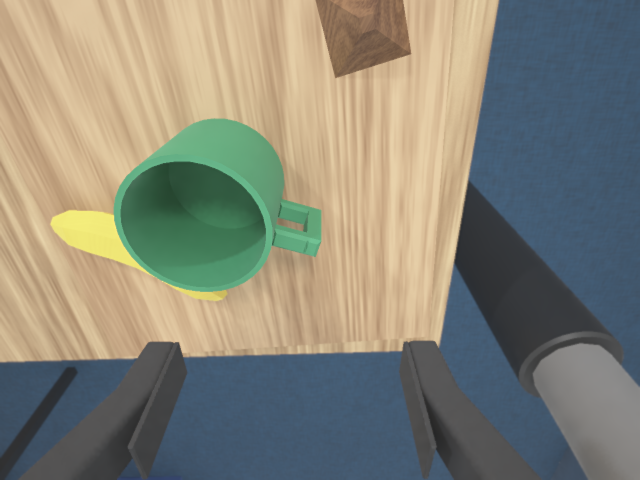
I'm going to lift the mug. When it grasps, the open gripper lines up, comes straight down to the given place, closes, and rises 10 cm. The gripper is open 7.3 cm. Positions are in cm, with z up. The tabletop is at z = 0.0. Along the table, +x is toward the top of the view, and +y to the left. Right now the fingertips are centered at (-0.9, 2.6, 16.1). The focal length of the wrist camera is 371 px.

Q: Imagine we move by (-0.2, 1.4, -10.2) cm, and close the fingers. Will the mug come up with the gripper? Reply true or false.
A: true
